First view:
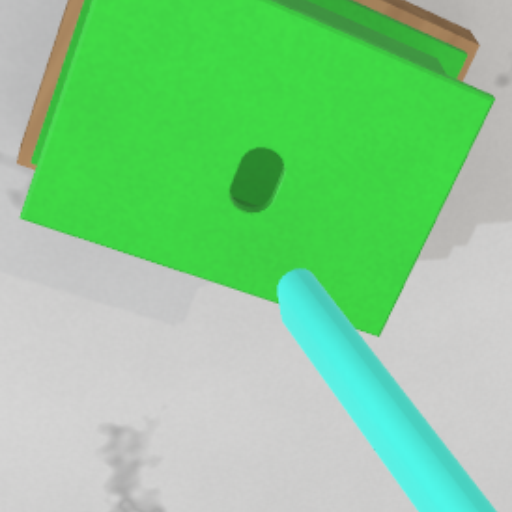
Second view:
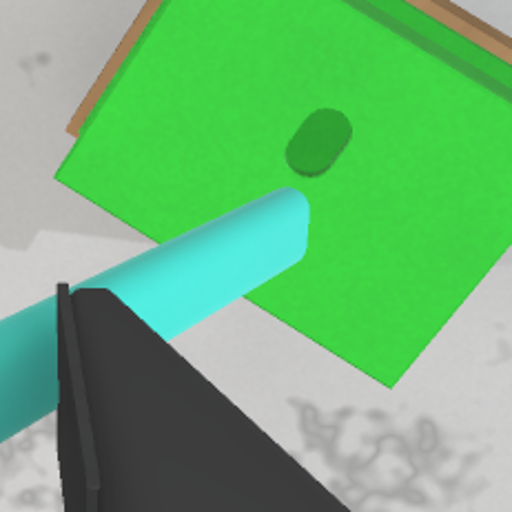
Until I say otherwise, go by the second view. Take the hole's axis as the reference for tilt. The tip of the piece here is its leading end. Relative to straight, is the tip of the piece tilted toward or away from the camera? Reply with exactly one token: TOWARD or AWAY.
AWAY
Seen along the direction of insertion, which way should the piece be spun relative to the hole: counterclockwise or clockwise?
It should be spun clockwise.
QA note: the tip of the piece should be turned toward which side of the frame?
Left
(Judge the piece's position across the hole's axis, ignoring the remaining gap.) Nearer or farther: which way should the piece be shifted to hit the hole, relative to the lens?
Farther
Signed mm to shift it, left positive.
-2.1 mm
